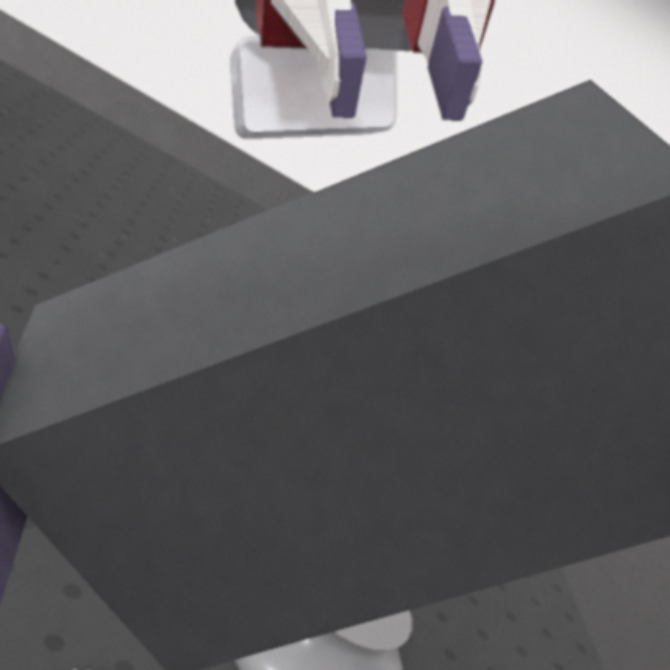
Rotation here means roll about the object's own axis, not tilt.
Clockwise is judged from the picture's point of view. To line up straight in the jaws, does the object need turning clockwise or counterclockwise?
clockwise
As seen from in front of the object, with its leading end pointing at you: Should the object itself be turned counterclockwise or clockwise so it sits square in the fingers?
counterclockwise
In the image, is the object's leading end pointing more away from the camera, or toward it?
away
